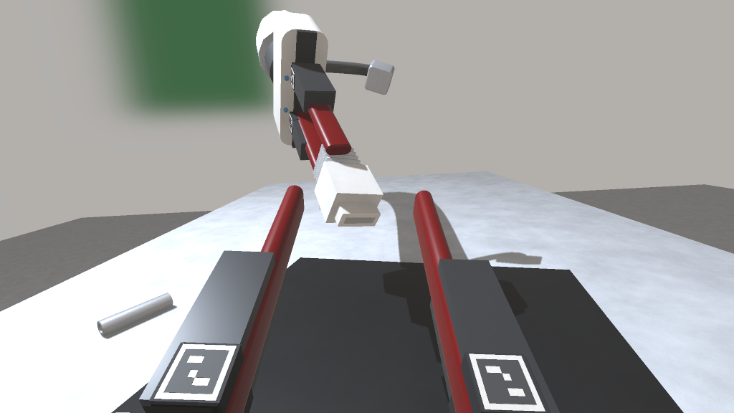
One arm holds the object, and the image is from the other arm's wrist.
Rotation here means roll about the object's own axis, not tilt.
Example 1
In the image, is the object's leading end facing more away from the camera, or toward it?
toward
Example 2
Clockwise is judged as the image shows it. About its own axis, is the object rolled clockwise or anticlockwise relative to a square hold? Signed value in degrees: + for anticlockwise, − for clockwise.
-10
